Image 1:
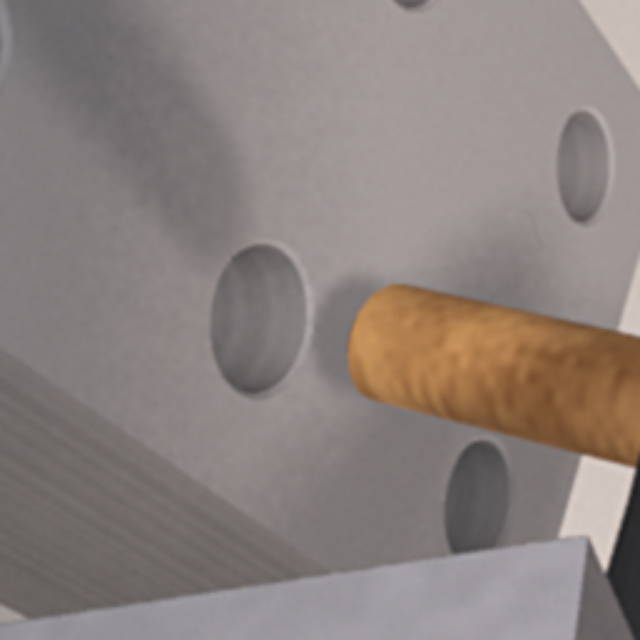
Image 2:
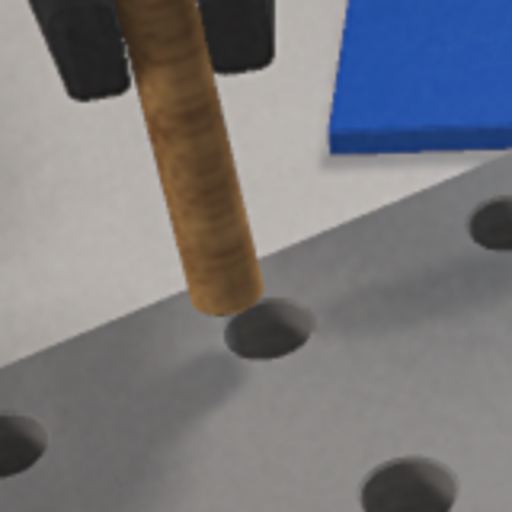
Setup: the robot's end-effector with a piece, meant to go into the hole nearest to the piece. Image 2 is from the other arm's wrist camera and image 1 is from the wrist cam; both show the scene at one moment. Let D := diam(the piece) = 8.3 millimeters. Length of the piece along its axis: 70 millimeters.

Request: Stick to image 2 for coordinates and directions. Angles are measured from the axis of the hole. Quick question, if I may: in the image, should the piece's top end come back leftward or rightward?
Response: It should come back 2° rightward.
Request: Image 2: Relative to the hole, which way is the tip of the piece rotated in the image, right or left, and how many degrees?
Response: Right, 2 degrees
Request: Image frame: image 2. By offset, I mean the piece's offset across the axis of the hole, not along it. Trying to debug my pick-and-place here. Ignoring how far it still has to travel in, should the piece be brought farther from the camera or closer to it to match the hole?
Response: Farther
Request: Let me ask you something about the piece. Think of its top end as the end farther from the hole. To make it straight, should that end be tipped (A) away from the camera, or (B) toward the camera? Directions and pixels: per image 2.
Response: B
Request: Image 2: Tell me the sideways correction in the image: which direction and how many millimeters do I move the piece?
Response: Right, 4 mm
